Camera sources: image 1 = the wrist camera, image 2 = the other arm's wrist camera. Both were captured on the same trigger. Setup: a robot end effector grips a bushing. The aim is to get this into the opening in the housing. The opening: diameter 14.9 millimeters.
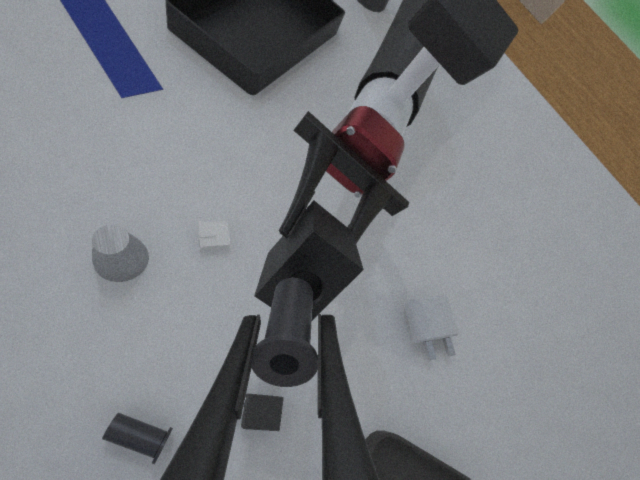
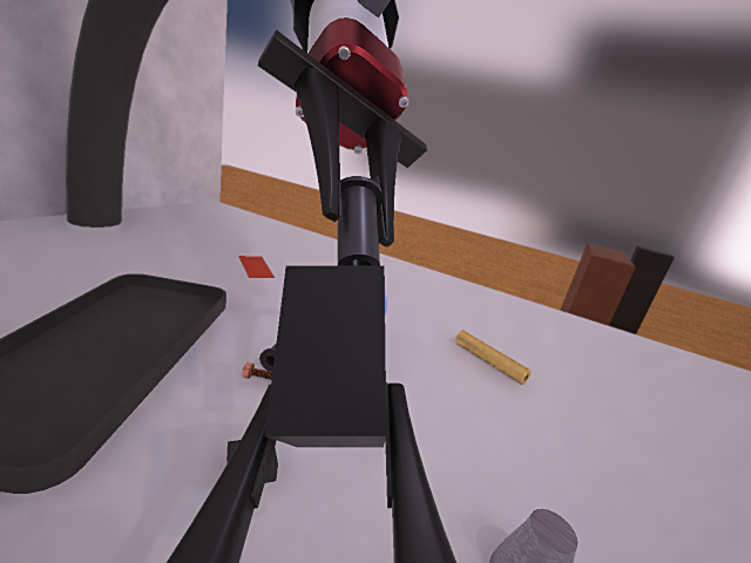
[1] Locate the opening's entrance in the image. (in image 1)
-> (304, 289)

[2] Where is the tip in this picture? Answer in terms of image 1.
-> (293, 293)

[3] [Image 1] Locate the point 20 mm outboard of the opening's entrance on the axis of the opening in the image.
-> (302, 318)

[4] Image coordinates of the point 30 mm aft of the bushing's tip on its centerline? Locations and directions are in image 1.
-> (285, 356)

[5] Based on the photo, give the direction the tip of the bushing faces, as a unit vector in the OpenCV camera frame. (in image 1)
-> [0.01, -0.48, 0.88]

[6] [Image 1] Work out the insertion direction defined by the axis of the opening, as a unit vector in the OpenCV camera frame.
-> [-0.01, -0.39, 0.92]

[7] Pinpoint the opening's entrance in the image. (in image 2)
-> (339, 299)

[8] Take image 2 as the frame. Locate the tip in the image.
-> (358, 267)

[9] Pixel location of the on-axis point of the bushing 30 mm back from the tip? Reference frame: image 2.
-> (356, 201)

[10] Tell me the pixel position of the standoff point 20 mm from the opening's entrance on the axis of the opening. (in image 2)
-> (342, 246)

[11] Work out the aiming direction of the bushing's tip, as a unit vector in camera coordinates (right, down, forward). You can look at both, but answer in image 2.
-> [0.04, 0.85, -0.53]

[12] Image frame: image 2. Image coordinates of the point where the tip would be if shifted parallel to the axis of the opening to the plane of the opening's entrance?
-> (357, 297)

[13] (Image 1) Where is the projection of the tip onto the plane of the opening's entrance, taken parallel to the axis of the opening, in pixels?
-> (295, 278)

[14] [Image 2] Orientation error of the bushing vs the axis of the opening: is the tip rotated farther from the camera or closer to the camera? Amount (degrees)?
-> Closer, 5°

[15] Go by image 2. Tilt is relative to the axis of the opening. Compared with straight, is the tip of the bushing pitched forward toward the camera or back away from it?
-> The tip is pitched forward toward the camera.

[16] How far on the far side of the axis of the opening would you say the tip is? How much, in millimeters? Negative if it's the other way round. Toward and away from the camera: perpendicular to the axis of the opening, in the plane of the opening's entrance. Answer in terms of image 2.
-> -1.9

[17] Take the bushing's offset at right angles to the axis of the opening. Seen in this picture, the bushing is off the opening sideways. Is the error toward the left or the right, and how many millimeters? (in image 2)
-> Toward the right, 5.8 mm

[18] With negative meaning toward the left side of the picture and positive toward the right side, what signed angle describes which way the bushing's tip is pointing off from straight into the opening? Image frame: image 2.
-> +2°

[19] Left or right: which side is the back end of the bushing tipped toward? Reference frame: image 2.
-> Left
